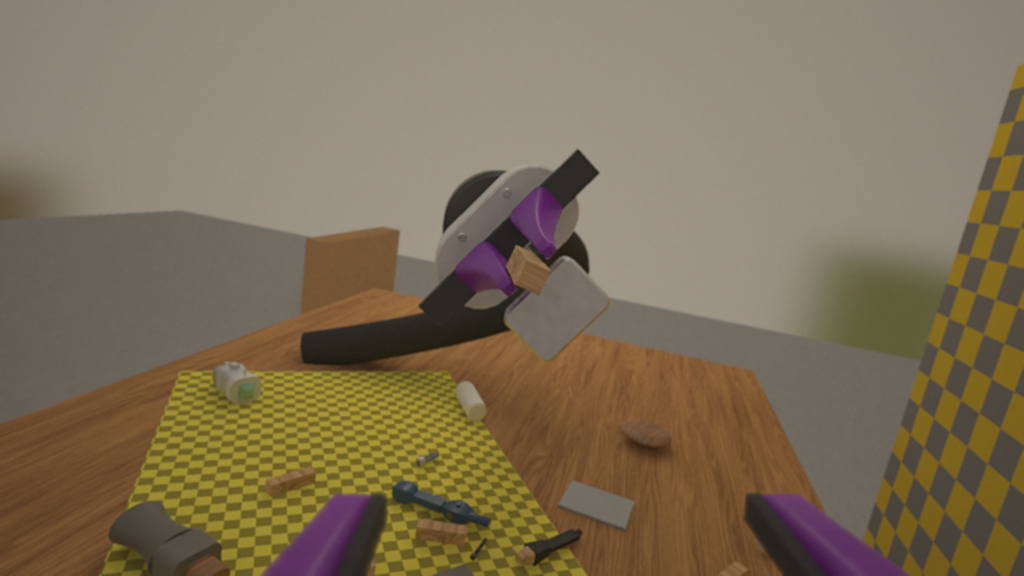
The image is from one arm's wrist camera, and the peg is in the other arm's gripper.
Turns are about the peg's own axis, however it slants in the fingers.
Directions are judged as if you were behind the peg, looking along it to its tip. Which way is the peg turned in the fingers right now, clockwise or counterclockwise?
Clockwise
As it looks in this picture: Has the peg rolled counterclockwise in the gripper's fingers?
Yes
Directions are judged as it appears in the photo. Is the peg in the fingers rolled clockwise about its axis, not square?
No
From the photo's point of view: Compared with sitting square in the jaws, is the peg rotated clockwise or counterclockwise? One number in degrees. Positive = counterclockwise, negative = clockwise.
20
